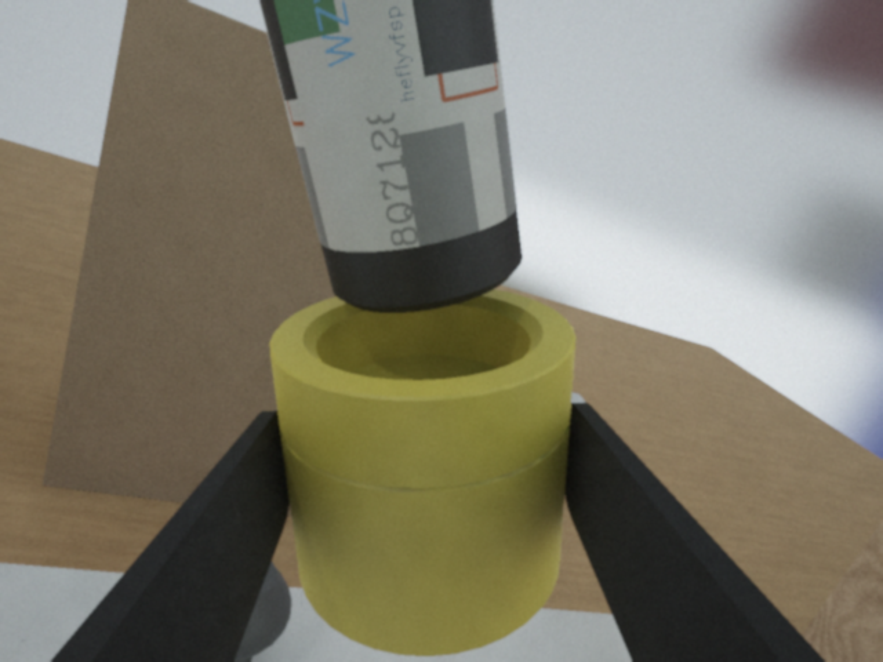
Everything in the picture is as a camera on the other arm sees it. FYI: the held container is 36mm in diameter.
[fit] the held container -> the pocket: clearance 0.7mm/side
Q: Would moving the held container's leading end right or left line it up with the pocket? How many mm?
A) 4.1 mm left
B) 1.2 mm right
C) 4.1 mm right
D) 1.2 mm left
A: D
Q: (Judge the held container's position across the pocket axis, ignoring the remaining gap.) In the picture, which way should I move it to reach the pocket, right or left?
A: left
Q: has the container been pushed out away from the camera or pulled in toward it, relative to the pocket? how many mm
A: pushed out away from the camera, 11.2 mm
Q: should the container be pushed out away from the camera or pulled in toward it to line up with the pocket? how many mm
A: pulled in toward the camera, 11.2 mm
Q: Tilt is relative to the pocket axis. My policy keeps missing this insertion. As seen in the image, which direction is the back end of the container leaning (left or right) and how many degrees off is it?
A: Left, 9 degrees
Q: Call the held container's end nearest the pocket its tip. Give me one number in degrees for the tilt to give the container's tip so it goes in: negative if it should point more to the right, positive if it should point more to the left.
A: +9°
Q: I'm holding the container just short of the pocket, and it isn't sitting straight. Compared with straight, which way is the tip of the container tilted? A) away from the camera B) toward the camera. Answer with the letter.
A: A
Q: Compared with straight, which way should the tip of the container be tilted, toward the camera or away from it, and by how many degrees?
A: Toward the camera, 2°
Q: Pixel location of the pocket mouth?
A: [423, 327]
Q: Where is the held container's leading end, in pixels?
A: [428, 278]
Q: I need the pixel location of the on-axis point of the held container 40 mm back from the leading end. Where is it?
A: [386, 48]
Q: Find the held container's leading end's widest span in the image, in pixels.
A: 170 px
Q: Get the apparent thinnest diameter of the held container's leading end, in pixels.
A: 54 px
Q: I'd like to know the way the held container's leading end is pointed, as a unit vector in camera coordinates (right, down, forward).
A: [0.16, 0.90, 0.40]
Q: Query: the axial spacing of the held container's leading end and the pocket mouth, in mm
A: 5.5 mm
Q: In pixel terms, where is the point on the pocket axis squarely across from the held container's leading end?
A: [422, 298]
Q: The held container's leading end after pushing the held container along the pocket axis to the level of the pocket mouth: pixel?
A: [429, 306]
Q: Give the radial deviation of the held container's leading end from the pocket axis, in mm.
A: 11.3 mm
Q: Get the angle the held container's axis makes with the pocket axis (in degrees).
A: 9°
